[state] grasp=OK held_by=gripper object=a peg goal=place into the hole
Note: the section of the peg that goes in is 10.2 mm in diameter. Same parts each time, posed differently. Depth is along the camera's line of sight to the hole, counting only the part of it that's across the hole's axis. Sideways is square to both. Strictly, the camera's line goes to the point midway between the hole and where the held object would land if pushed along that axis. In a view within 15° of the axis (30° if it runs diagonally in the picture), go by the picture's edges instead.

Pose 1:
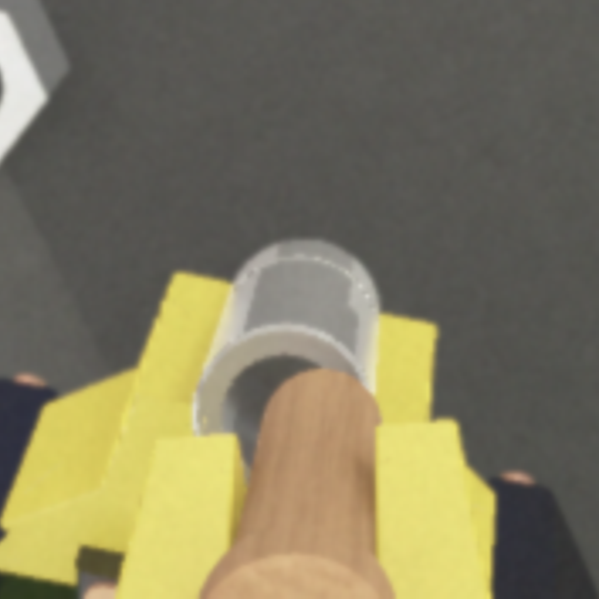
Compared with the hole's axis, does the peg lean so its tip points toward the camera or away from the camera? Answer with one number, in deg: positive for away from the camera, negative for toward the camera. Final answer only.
0

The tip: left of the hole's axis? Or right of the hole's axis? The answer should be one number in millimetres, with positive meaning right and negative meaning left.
3.5

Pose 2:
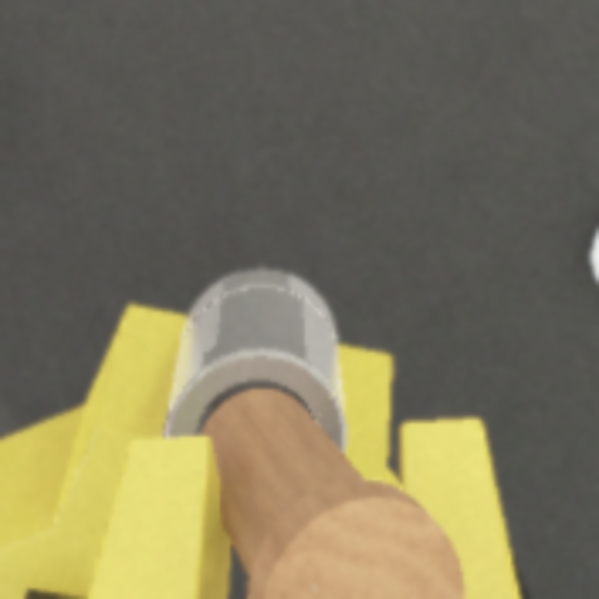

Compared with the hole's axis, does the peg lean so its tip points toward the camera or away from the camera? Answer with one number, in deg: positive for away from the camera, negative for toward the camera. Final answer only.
5

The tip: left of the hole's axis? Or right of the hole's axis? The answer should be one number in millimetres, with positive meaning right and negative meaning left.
-0.1

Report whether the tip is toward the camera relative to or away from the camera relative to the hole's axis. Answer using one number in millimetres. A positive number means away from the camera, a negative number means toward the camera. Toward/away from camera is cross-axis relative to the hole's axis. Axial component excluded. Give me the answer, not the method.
0.1

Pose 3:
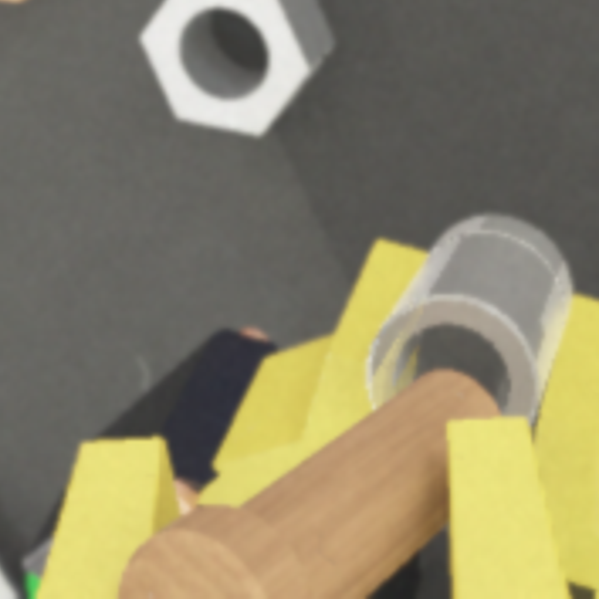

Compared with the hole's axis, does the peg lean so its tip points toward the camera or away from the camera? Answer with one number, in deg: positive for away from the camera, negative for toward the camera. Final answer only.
-8

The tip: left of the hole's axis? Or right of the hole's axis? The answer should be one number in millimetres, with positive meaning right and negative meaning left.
2.1

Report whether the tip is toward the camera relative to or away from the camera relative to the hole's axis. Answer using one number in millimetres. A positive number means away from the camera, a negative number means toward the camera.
0.8

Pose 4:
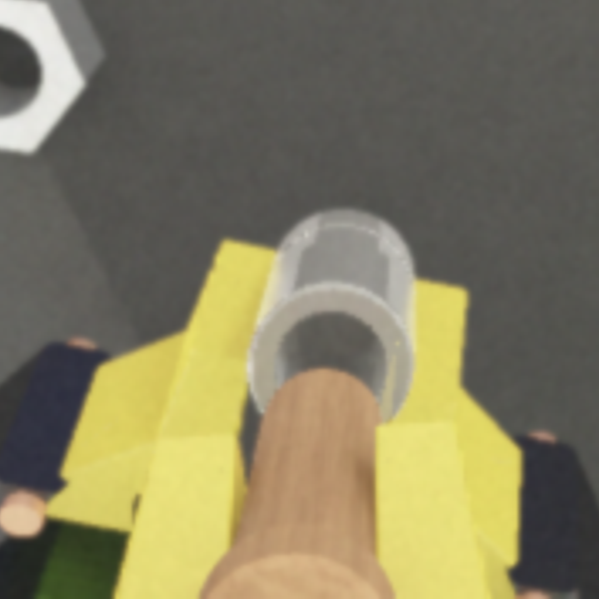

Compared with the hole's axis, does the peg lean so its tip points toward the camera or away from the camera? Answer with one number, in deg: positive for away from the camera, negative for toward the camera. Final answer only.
0

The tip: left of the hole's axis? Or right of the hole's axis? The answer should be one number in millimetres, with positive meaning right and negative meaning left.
0.0

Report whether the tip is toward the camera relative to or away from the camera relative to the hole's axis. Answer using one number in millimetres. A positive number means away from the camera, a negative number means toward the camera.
0.0

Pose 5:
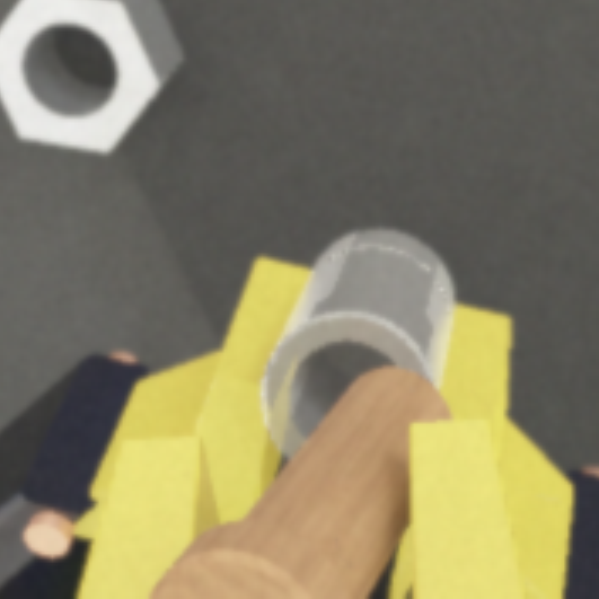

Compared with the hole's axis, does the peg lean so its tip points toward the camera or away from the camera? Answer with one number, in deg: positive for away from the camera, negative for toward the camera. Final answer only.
-4

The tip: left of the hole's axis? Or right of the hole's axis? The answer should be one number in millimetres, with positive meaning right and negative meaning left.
4.8

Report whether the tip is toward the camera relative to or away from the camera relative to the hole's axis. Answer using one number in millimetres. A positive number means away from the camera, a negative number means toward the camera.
-1.4

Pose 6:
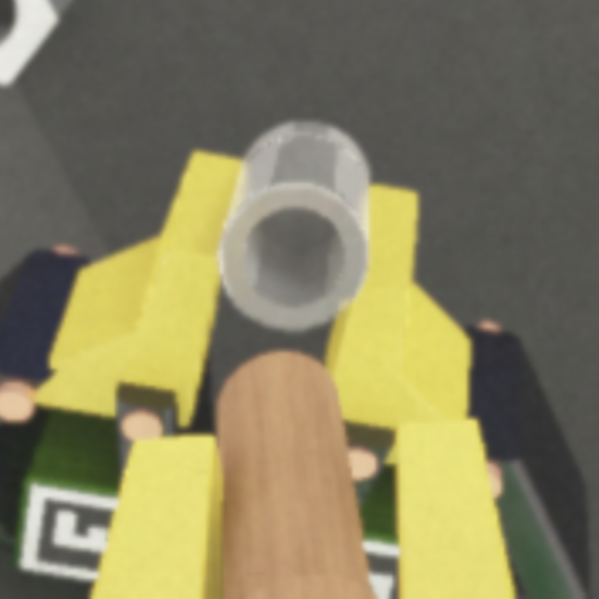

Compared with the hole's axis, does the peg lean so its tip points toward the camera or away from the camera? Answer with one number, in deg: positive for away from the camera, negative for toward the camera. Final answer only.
-7

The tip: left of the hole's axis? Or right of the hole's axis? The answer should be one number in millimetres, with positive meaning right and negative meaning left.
0.3

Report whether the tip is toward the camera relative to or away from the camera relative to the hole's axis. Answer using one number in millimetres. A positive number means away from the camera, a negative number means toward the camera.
2.0

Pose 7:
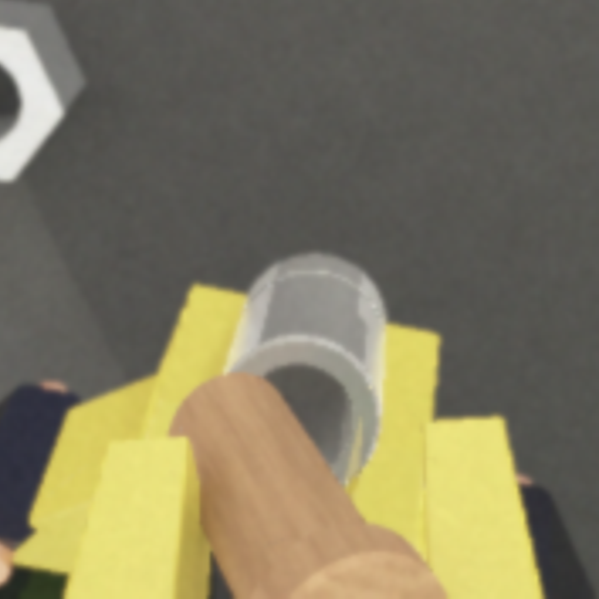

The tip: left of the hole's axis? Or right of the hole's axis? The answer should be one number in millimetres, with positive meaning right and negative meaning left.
-6.0

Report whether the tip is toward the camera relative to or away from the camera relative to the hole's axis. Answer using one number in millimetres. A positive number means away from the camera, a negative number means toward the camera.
-3.3

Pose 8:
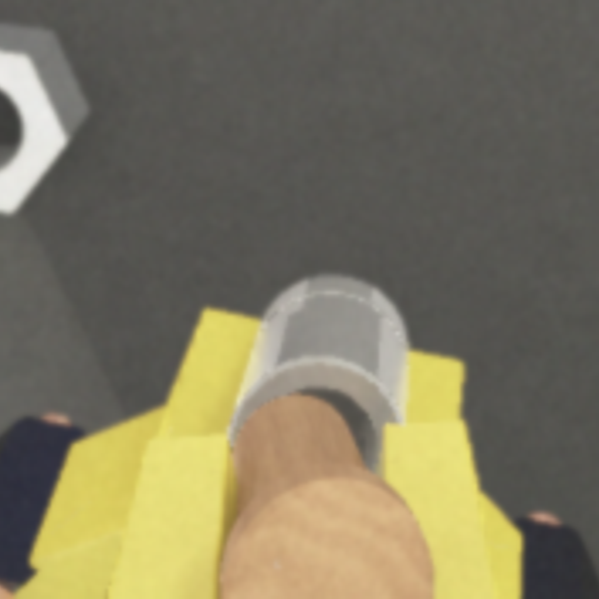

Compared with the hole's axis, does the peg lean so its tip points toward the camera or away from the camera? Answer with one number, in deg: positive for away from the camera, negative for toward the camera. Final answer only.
10

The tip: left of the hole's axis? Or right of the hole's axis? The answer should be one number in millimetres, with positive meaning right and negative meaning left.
-1.9

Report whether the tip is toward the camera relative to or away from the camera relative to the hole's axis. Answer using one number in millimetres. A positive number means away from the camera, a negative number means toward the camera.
-0.2
